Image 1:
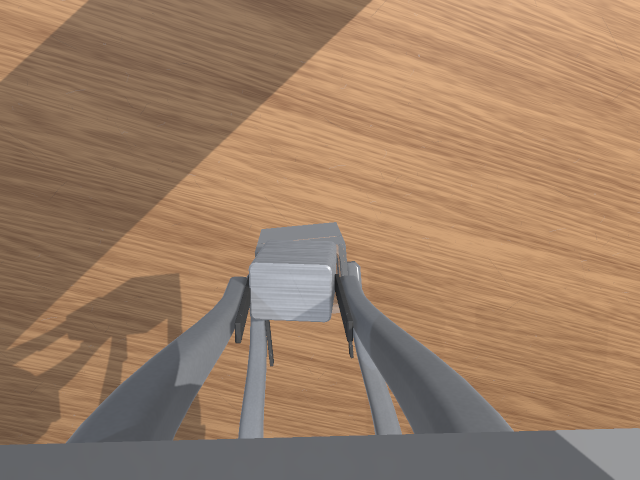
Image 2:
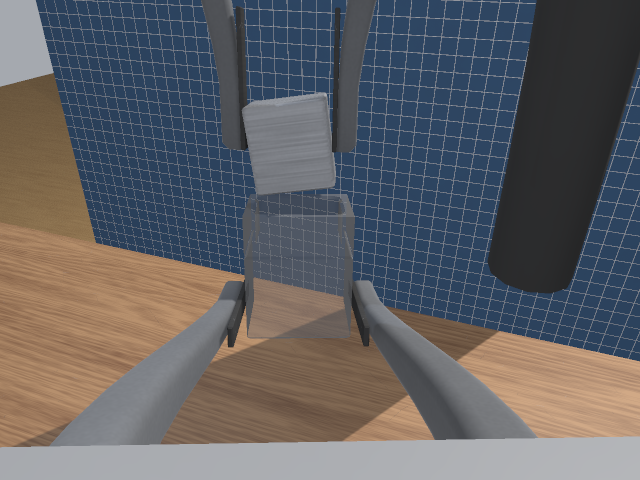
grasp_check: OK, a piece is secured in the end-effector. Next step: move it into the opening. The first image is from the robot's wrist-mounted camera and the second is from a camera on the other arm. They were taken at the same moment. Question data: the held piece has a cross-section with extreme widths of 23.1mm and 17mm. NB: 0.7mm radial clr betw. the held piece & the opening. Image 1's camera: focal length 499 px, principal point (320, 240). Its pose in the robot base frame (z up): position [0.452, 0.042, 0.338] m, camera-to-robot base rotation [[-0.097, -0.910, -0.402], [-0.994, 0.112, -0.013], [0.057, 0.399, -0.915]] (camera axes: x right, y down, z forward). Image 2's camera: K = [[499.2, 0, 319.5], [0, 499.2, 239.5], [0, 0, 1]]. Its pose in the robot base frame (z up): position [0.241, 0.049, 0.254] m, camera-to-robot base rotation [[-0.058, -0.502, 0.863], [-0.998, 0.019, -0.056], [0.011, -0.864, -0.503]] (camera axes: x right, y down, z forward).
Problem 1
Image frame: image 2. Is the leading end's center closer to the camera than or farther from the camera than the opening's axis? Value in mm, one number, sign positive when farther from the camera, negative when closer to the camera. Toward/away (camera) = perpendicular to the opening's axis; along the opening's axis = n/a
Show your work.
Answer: Image 2: leading end at (297, 184), opening at (298, 204)
Image 1: leading end at (300, 265), opening at (303, 282)
Let g be the gap along the axis, d the offset away from image 2's camera, and s the offset to the right in image 2
s ≈ -0.3 mm
In image 2 it looks 6.1 mm out along the axis: 0.96 g + 0.27 d = 6.1
In image 1 it looks -5.7 mm out along the axis: 0.31 g - 0.95 d - 0.03 s = -5.7
Solving: g = 4.3 mm, d = 7.4 mm
Answer: 7.4

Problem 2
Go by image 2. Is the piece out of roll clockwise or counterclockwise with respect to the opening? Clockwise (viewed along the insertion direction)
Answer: clockwise

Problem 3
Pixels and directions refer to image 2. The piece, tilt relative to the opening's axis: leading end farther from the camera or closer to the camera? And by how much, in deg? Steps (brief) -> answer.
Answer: If it were straight, the piece would be seen about 76° from end-on
It's seen about 75° from end-on
Its back end leans 76 - 75 = 1° closer to the camera, so its leading end points farther from the camera
Answer: farther, 1 degree

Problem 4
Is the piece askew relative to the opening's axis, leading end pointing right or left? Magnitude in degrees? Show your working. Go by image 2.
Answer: Leading end at (297, 184)
20 mm back along its center line: (288, 117)
If it were straight, that would be at (297, 116)
The difference has a component of 9.7 px left
At about 3.47 px/mm, that's 9.7 / 3.47 = 2.8 mm
Its back end leans asin(2.8 / 20) = 8° that way, so its leading end points right
Answer: right, 8 degrees

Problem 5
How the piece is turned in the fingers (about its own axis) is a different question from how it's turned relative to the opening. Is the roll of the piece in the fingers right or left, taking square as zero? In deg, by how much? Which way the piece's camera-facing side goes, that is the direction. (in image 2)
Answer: 0 degrees
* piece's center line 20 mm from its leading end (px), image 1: (292, 287)
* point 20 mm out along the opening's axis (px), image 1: (305, 303)
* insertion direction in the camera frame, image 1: [-0.05, -0.23, 0.97]
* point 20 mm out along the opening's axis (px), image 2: (298, 135)
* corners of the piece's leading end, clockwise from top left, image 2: (266, 181), (334, 173), (333, 188), (257, 196)
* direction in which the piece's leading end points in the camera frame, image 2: [0.12, 0.92, 0.37]
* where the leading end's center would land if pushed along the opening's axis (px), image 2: (297, 197)
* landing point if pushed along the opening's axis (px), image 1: (300, 261)
